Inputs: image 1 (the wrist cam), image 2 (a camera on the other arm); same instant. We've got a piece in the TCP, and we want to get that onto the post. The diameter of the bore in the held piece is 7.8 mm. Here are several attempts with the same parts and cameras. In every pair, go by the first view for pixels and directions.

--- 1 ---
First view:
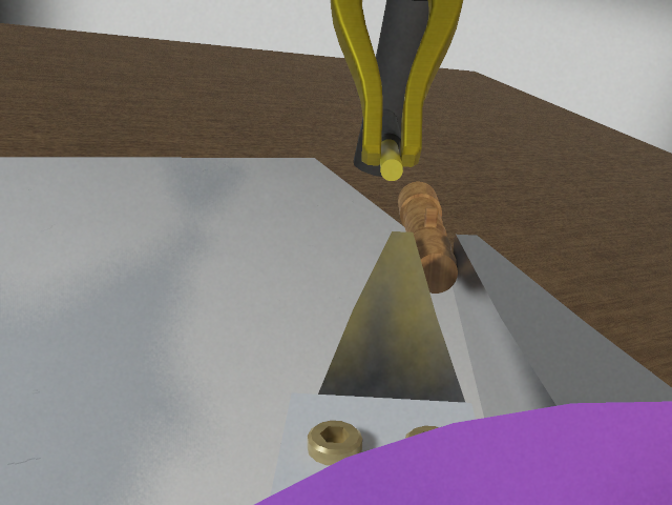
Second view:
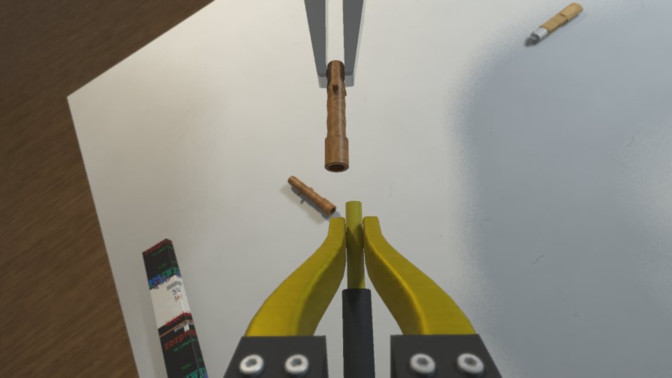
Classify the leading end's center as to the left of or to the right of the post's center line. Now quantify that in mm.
7.1 mm right
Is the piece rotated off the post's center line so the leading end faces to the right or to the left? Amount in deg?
0°
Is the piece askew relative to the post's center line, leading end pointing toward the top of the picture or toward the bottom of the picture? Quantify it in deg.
1° down
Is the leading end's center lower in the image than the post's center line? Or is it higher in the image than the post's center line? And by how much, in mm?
4.6 mm lower
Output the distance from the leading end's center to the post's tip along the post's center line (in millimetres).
19.4

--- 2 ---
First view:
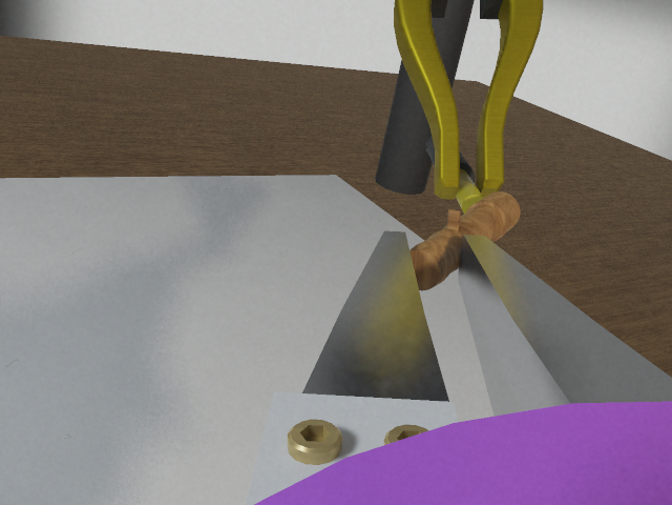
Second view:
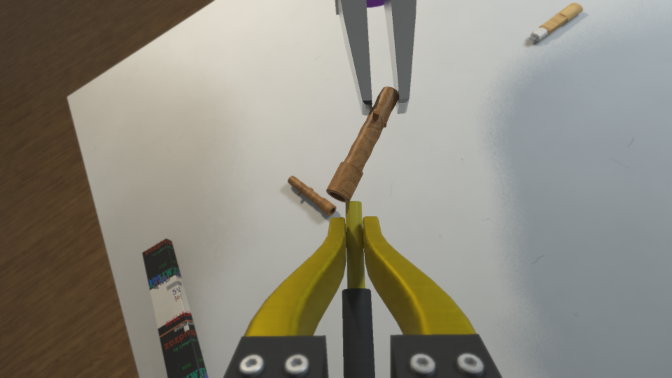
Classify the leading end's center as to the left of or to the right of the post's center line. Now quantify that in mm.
7.0 mm right
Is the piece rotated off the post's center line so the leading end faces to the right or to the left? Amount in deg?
27° right
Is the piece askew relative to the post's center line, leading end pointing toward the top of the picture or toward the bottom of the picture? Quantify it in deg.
1° down
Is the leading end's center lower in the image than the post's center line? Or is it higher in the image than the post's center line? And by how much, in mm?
0.4 mm lower
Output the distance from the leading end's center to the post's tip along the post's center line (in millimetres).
3.5
